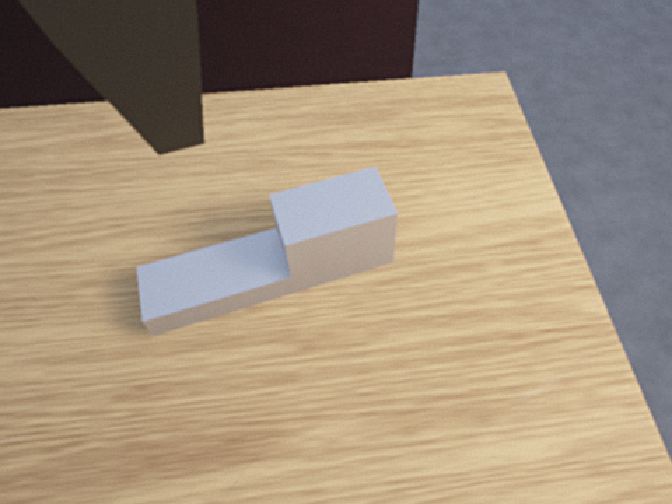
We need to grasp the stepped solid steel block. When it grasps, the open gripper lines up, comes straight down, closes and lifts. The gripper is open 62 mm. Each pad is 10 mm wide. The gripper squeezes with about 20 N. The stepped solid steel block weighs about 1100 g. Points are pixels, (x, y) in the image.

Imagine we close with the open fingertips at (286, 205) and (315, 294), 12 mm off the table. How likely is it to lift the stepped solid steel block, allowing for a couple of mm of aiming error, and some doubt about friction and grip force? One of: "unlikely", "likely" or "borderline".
likely
